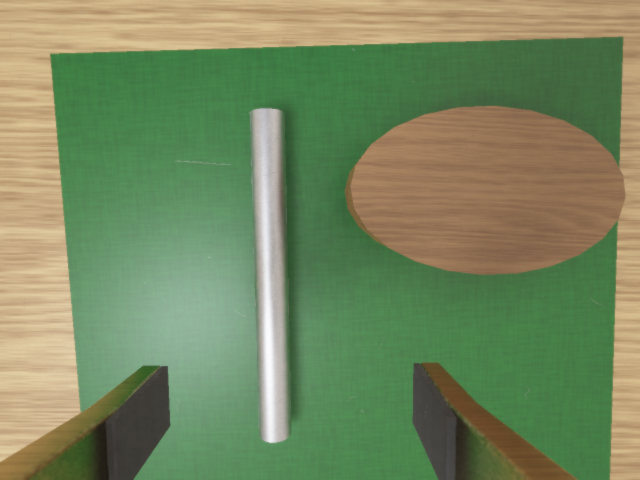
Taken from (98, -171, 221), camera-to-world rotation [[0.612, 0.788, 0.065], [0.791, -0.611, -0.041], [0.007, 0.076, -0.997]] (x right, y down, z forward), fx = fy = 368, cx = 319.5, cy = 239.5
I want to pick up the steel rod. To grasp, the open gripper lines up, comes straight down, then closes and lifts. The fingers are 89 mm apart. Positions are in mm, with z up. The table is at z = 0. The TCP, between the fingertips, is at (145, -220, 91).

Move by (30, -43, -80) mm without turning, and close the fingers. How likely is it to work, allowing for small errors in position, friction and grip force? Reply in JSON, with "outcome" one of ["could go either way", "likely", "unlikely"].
{"outcome": "could go either way"}

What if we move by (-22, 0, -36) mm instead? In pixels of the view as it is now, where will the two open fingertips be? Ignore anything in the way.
(170, 320) and (363, 318)
